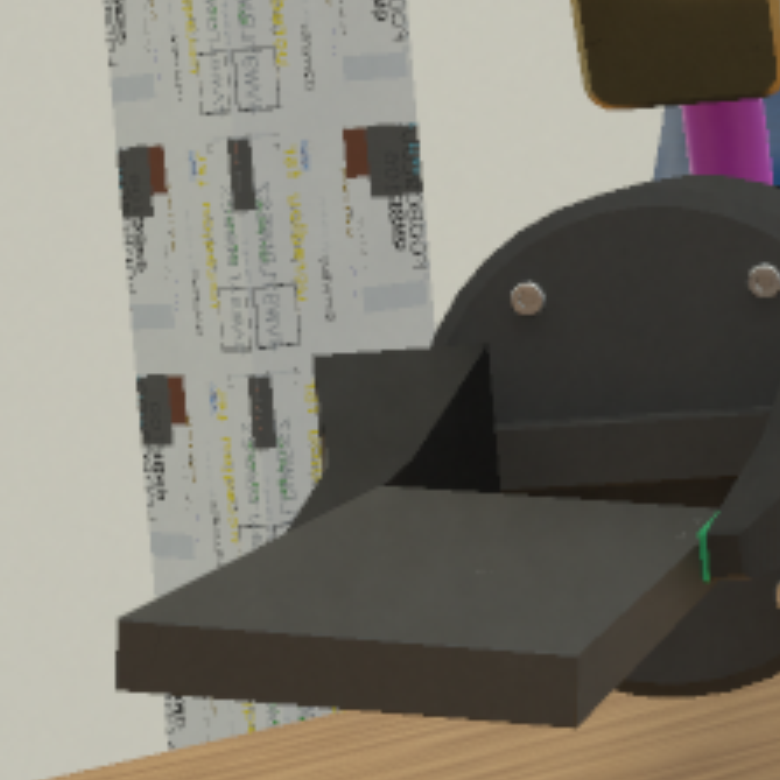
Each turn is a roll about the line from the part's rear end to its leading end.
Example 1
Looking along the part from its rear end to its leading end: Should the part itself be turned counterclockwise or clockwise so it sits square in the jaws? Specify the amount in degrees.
7 deg clockwise
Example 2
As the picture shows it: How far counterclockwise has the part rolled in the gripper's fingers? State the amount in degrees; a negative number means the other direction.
-7
